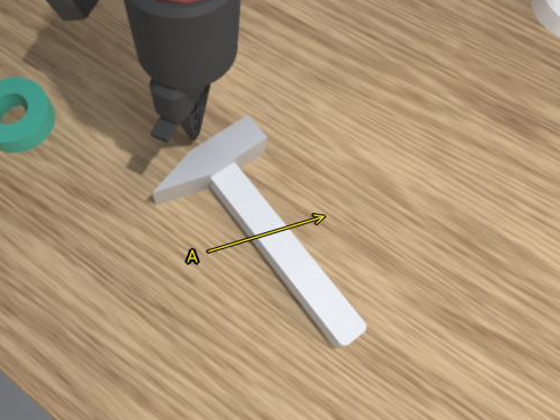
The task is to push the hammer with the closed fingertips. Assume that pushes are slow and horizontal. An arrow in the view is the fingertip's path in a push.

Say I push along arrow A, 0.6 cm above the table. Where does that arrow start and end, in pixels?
From (207, 251) to (323, 216)

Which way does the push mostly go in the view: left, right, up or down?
right

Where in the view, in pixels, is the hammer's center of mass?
(222, 167)

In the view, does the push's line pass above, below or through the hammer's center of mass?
Below it

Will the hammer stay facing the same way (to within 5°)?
No
